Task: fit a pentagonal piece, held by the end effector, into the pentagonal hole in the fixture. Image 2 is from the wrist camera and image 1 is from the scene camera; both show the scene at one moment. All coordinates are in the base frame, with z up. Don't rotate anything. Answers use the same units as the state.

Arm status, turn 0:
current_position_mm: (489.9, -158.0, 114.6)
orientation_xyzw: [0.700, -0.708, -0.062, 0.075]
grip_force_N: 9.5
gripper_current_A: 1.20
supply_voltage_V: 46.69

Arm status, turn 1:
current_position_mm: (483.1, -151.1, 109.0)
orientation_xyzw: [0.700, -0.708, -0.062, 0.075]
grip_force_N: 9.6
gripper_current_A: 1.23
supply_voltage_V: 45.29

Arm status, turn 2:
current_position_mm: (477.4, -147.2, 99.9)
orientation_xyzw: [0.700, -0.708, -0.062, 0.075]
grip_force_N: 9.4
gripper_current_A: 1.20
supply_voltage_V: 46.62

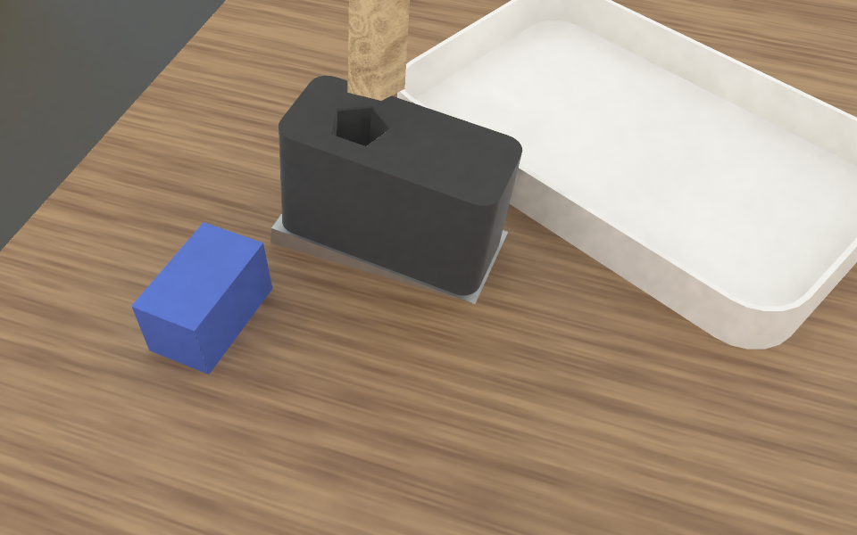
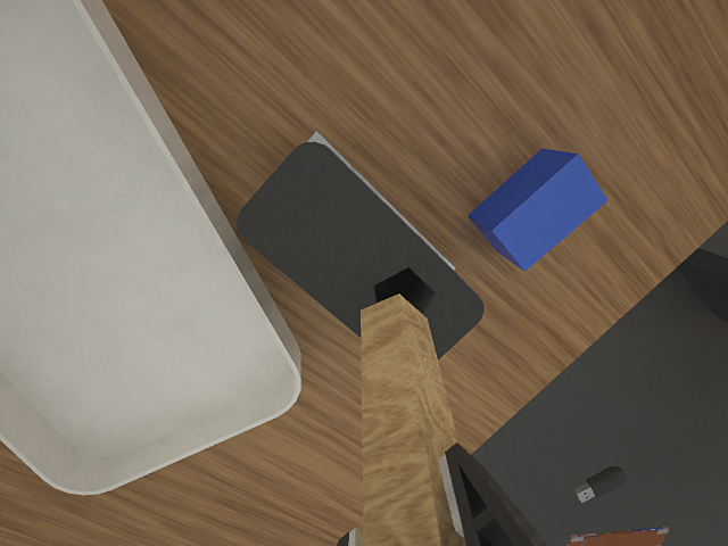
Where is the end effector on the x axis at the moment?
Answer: 477.4 mm
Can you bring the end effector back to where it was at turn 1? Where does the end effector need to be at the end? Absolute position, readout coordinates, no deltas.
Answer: (483.1, -151.1, 109.0)
